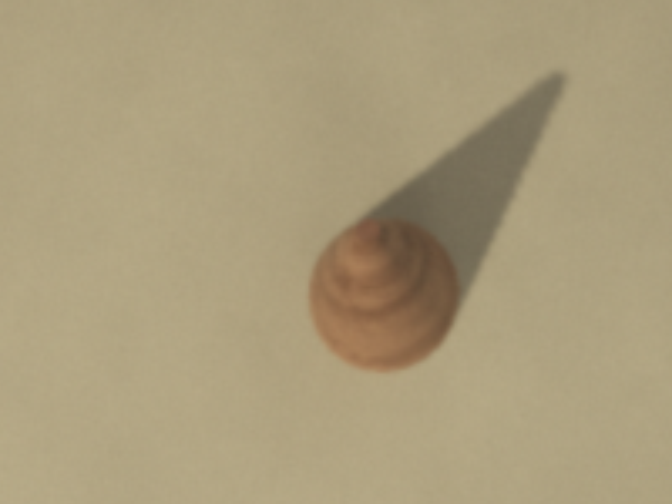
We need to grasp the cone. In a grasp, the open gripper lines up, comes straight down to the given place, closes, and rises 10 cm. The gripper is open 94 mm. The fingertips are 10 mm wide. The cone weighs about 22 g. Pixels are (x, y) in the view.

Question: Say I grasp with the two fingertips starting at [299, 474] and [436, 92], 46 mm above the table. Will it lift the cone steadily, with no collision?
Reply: Yes
